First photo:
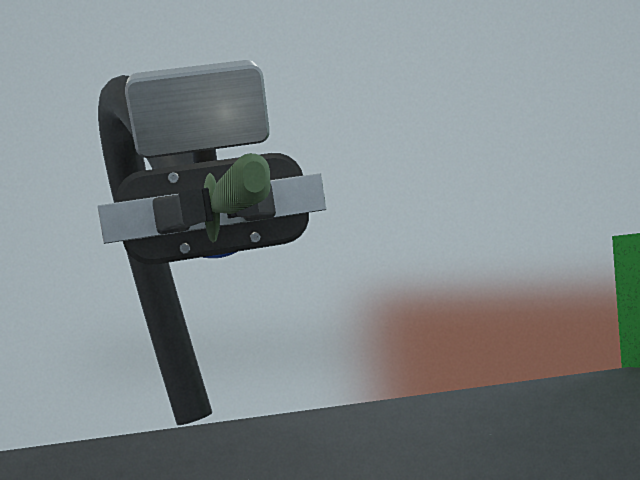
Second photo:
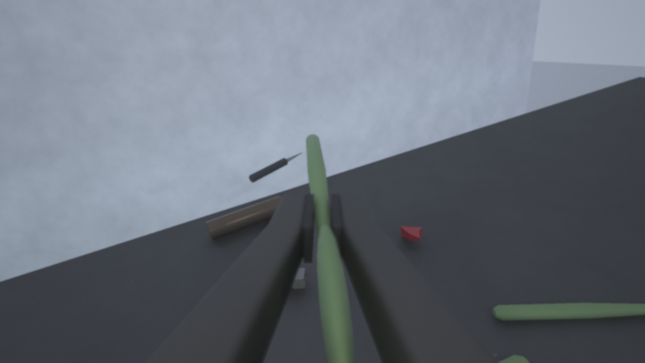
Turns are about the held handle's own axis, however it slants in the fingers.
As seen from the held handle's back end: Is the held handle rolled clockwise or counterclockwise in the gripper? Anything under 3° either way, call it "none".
Counterclockwise
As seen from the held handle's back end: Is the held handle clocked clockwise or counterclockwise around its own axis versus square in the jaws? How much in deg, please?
6° counterclockwise
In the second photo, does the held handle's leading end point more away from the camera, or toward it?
Away
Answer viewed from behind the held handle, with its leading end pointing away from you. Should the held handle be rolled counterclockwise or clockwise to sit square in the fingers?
Clockwise
